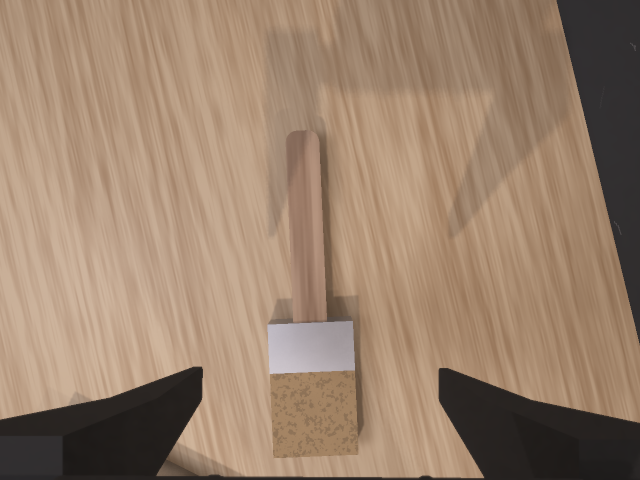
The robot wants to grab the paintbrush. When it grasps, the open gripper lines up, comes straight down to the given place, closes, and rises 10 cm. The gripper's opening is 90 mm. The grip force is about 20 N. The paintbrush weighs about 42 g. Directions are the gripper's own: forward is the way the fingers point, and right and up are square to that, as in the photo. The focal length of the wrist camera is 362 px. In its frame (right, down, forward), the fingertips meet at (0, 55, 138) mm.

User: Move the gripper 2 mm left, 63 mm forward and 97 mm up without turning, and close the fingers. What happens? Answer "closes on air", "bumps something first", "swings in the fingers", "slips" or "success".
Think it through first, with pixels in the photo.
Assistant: Open fingertips: (238, 165) and (399, 165)
Their height above the table: 3 mm
Way in: clear.
The fingers overlap it by 9 mm from their tips.
Width at the pads: 17 mm
Once gripped, the pads press on it head-on.
Weight: about 42 g
Center of mass: (310, 322), 87 mm horizontally from the middle of where it's gripped
The pads can hold that.
Answer: success

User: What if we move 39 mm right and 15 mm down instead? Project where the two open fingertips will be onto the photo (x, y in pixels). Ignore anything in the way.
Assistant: (303, 423) and (539, 424)

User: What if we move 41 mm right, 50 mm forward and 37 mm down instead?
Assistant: (311, 416) and (485, 417)

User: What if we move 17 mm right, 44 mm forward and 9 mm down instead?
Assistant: (265, 367) and (445, 368)

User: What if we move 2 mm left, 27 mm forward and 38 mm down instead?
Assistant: (218, 443) and (415, 444)

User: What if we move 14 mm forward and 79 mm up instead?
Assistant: (215, 181) and (427, 182)

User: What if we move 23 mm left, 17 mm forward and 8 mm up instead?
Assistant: (163, 349) and (372, 350)

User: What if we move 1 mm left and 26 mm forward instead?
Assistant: (219, 360) and (418, 361)
